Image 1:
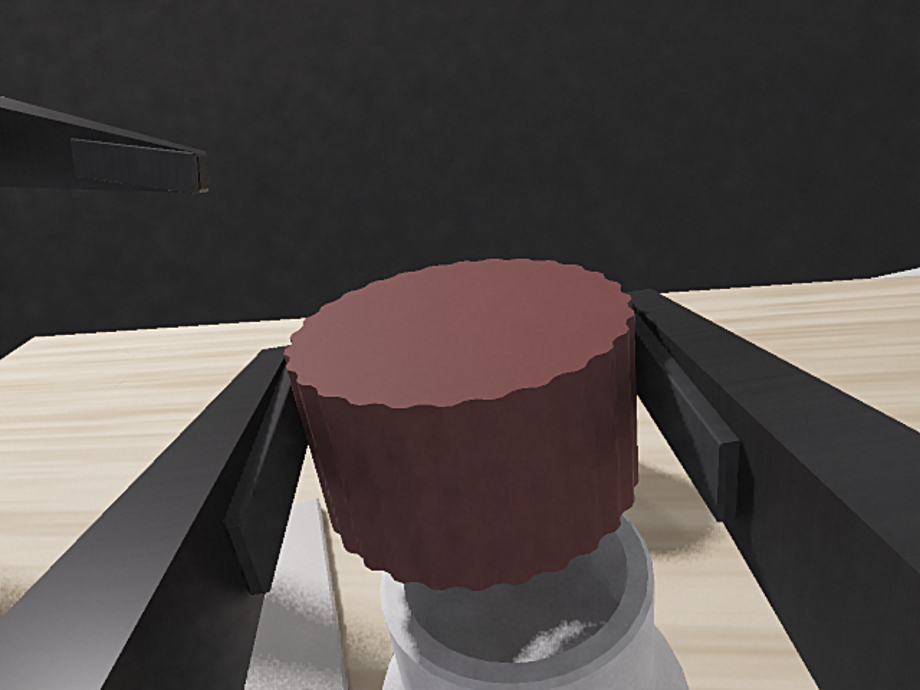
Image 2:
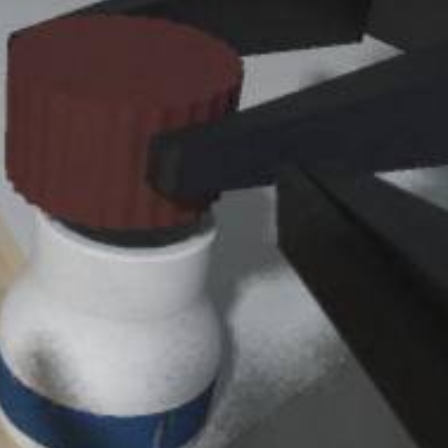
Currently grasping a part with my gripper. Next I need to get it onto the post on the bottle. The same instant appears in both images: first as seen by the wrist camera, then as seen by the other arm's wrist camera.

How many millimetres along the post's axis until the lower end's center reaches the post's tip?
12 mm

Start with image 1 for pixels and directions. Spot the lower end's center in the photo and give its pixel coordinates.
(480, 472)

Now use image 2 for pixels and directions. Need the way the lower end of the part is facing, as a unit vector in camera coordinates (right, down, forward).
[-0.04, 0.83, 0.56]

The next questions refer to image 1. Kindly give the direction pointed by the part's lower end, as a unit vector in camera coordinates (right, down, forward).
[0.14, 0.89, 0.43]

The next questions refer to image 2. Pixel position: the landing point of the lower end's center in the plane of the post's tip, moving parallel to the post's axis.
(107, 220)

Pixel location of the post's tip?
(126, 208)

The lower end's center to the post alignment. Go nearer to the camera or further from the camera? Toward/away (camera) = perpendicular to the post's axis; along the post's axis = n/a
Further

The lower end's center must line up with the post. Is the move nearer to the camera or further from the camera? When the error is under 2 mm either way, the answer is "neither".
Further

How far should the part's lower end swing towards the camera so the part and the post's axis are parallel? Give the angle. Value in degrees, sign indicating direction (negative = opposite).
1

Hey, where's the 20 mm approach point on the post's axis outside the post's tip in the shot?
(138, 123)

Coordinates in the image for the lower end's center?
(114, 170)

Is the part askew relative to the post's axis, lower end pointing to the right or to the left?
Right

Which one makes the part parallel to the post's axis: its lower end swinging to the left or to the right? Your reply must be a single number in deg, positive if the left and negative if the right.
2

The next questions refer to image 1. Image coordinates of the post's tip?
(513, 562)

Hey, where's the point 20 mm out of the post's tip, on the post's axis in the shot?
(498, 451)

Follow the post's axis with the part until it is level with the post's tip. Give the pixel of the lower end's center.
(489, 533)

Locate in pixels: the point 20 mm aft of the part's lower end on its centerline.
(461, 349)

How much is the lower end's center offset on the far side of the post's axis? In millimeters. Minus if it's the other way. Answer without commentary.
7

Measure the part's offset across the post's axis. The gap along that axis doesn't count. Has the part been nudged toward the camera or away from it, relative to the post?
Away from it
